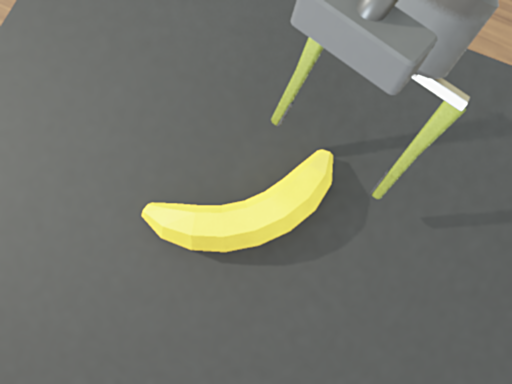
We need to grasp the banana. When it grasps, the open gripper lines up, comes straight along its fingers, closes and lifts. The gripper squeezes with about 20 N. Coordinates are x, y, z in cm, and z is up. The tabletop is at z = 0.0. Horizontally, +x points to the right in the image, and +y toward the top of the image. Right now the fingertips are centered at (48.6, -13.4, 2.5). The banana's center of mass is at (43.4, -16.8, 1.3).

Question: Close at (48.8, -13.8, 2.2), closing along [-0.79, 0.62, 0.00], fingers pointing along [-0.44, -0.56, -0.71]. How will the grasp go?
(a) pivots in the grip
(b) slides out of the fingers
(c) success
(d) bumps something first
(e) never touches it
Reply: e
